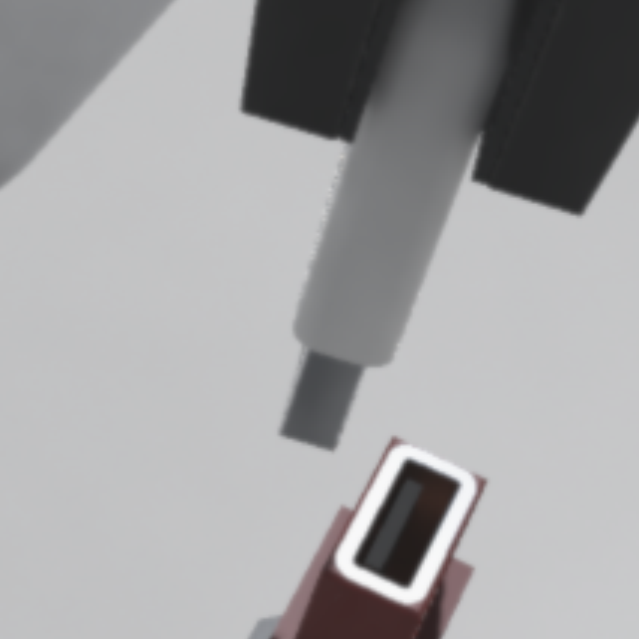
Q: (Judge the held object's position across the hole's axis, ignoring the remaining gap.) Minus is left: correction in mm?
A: 9.8 mm

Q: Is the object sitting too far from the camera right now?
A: Yes

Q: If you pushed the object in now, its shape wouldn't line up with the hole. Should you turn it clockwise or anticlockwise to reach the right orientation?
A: Turn it clockwise.
